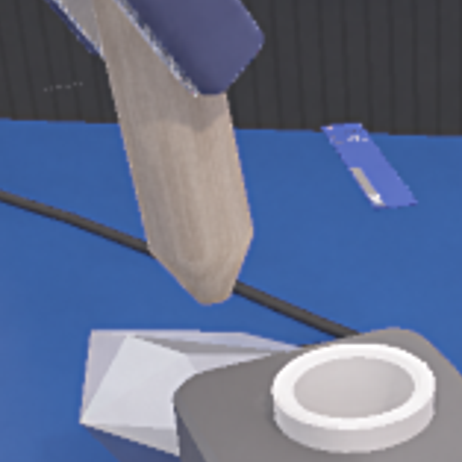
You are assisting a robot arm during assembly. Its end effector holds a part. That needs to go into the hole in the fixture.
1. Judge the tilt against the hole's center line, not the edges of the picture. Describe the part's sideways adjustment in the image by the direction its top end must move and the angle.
Right, 6°
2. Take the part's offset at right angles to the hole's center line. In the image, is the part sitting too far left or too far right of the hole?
Left
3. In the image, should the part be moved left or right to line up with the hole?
Right
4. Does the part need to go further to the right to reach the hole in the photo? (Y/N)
Y
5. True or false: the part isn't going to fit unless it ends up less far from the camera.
True
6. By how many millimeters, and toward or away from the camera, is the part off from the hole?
24.7 mm away from the camera.
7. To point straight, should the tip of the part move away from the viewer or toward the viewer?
away
